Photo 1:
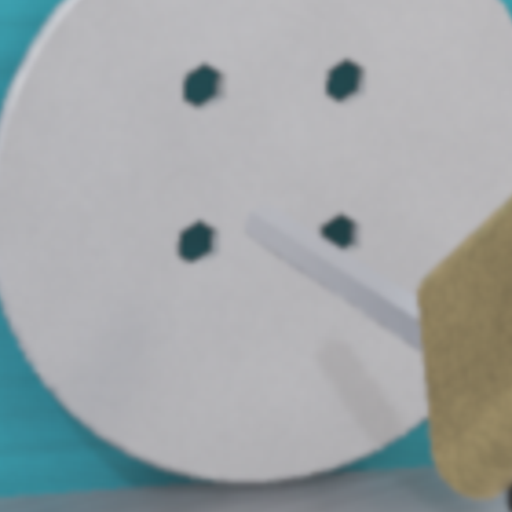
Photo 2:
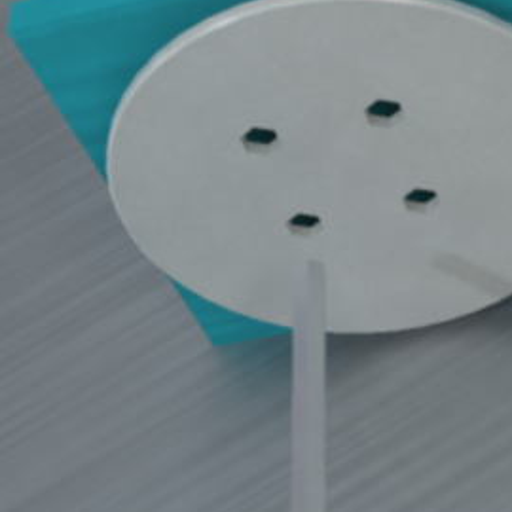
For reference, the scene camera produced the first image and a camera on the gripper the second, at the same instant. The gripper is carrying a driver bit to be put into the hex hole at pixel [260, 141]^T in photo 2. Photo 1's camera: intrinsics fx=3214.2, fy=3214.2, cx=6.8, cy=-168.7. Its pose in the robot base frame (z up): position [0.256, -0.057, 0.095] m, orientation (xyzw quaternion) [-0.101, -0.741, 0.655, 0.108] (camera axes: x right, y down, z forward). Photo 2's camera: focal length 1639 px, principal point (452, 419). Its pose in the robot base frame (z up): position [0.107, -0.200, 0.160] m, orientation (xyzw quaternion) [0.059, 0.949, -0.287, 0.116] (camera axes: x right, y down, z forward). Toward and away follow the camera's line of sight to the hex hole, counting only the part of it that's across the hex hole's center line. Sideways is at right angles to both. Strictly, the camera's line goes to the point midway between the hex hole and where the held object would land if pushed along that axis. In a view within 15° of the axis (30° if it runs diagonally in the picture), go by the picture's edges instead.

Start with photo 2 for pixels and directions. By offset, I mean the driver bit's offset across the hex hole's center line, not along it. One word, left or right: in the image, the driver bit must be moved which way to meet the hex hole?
left
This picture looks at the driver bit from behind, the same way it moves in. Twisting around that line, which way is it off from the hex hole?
Clockwise.
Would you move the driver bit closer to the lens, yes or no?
Yes
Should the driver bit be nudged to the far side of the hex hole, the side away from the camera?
No
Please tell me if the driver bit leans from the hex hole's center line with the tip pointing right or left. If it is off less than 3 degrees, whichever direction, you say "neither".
neither
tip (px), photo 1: (262, 223)
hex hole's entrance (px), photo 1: (204, 87)
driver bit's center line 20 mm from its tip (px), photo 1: (352, 281)
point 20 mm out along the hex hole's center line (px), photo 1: (286, 133)
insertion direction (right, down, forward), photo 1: [-0.29, -0.12, 0.95]
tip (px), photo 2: (309, 267)
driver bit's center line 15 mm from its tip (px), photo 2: (309, 380)
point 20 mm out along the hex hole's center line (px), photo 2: (256, 286)
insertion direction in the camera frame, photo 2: [-0.04, -0.83, 0.56]
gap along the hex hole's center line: 10 mm
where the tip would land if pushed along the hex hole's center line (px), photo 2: (310, 198)
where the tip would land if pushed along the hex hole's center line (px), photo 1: (221, 196)
